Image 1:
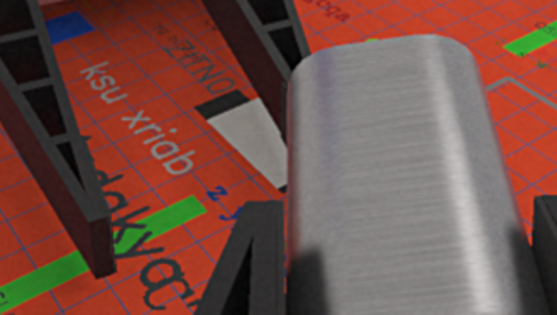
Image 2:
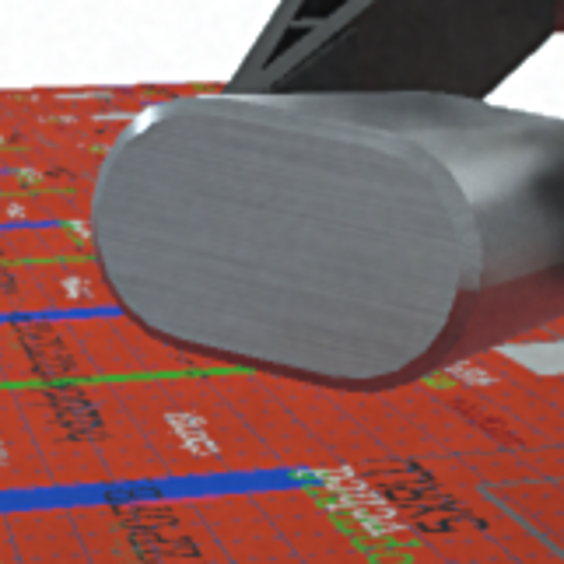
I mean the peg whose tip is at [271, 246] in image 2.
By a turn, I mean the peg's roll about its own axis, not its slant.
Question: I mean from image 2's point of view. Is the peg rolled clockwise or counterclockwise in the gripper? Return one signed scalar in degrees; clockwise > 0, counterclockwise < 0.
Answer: 9

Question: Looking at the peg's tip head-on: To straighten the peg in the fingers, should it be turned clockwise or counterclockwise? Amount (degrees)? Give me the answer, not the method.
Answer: Counterclockwise, 9°

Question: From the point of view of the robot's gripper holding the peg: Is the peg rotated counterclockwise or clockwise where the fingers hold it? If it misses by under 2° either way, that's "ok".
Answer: Counterclockwise

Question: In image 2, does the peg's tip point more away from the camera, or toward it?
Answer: Toward

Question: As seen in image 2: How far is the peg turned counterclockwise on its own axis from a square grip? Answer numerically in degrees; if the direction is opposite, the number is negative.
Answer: -9
